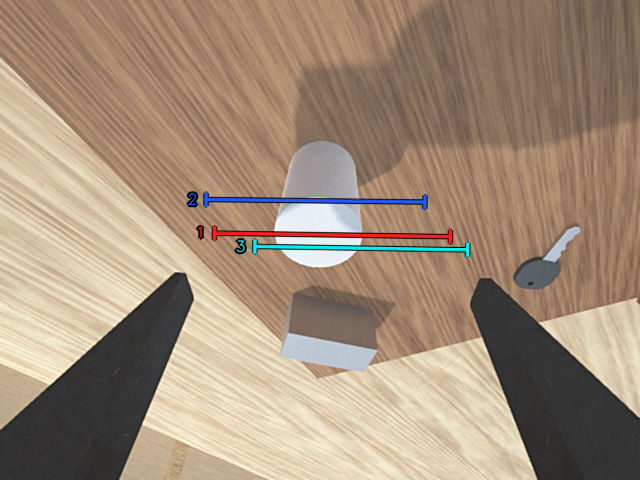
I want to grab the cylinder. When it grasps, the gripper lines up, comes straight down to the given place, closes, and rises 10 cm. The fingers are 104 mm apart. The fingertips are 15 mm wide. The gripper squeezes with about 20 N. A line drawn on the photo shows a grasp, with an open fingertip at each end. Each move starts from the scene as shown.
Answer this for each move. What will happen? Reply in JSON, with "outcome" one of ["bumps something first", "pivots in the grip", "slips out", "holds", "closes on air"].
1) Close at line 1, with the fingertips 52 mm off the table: {"outcome": "holds"}
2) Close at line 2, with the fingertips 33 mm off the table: {"outcome": "holds"}
